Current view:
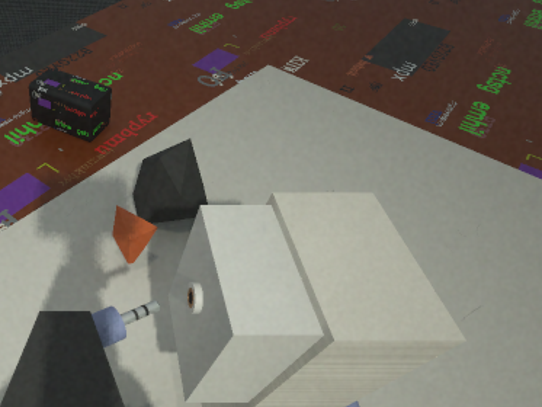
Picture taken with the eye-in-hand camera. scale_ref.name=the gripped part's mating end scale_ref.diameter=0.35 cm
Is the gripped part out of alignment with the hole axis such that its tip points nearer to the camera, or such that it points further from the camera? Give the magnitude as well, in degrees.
Further, 16 degrees

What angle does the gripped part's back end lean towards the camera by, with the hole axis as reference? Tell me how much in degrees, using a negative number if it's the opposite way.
16
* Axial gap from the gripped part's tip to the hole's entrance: 0.0103 m
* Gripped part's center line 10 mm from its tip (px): [129, 317]
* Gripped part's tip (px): [157, 305]

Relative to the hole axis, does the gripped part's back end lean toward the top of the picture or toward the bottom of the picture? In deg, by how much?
Down, 21 degrees
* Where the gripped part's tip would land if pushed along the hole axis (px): [191, 305]
